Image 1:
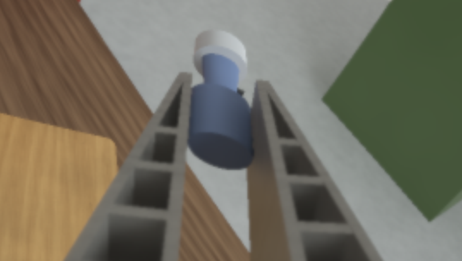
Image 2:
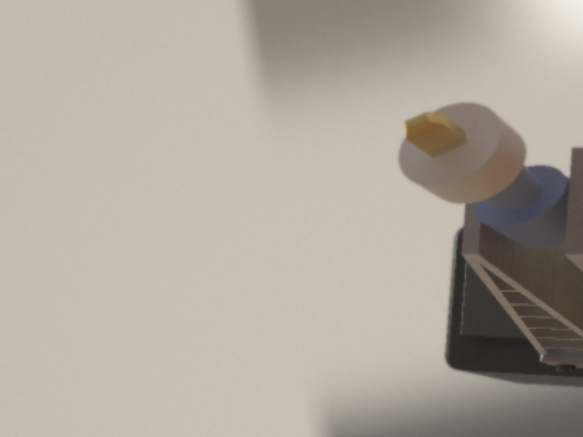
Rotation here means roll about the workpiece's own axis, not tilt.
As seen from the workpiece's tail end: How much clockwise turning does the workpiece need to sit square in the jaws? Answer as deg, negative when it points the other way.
-20
